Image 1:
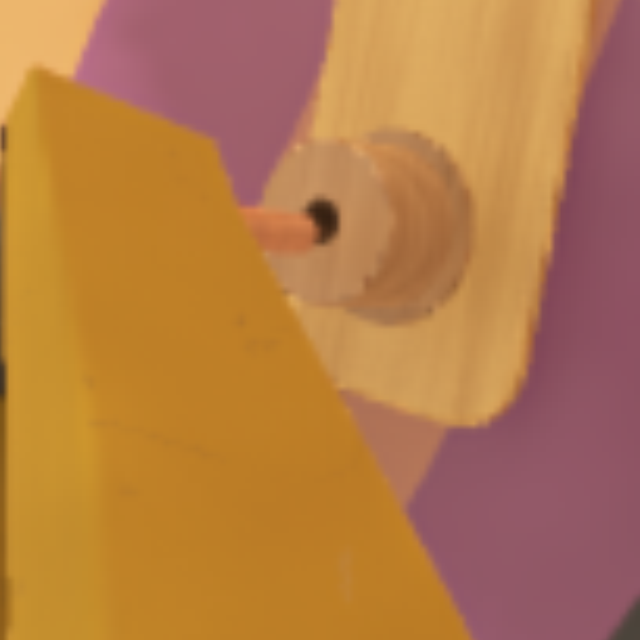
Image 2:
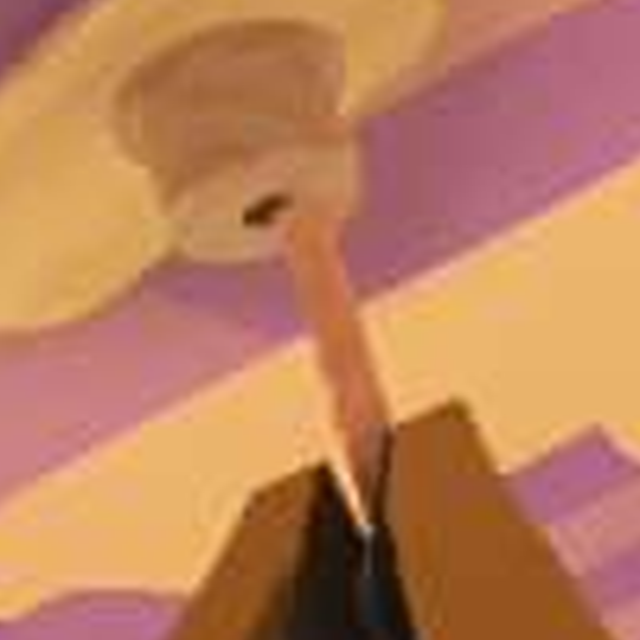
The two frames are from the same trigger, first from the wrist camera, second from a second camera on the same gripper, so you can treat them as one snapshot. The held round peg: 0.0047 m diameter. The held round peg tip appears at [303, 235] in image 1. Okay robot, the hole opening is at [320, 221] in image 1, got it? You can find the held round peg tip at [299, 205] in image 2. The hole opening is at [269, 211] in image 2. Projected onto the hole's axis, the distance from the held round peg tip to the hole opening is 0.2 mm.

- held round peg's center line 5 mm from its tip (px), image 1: [275, 231]
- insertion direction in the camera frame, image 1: [0.72, 0.11, 0.69]
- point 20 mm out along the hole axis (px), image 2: [336, 403]
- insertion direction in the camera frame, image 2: [-0.33, -0.85, 0.40]
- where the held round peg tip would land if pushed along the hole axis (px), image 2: [298, 203]
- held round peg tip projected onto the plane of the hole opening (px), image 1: [304, 235]

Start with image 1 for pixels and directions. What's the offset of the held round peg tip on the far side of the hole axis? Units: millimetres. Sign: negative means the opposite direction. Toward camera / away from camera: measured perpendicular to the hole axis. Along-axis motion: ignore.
2

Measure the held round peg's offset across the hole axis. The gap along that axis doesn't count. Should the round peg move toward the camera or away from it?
toward

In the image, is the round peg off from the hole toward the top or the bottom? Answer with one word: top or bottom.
bottom

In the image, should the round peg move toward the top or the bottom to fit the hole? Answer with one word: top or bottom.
top

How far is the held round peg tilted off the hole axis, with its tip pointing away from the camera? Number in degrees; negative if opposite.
1

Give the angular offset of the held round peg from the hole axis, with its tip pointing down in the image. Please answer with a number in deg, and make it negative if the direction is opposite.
2
